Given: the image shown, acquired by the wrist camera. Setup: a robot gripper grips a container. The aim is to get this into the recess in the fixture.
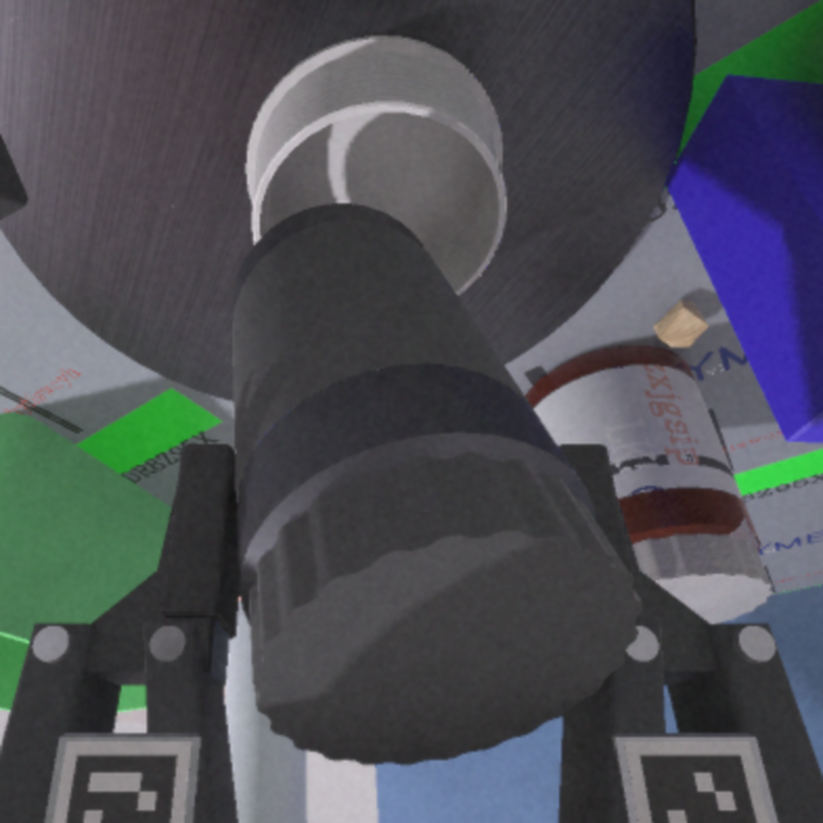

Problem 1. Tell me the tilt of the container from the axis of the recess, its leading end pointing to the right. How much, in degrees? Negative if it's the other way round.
-8
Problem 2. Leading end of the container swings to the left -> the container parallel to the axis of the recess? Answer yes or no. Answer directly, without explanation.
No
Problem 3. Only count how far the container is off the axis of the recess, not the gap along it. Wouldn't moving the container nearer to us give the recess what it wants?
Yes
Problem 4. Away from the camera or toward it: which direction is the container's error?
Away from the camera.
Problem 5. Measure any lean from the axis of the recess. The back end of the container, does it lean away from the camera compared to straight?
No
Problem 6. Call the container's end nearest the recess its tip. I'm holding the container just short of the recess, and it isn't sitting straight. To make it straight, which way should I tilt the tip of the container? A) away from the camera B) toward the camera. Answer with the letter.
B
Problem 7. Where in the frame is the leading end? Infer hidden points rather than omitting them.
(336, 309)
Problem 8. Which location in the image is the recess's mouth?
(378, 233)
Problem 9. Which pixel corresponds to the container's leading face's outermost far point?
(347, 389)
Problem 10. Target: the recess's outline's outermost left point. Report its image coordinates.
(261, 243)
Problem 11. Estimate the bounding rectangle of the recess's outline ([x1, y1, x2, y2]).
[259, 111, 499, 321]
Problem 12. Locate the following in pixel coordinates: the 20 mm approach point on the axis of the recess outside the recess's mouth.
(384, 298)
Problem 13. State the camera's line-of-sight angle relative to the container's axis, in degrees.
26 degrees
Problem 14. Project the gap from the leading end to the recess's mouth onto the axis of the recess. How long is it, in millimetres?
8.6 mm
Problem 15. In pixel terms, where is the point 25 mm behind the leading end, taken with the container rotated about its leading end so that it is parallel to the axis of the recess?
(339, 395)
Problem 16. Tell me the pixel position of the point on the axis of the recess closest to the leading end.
(381, 260)
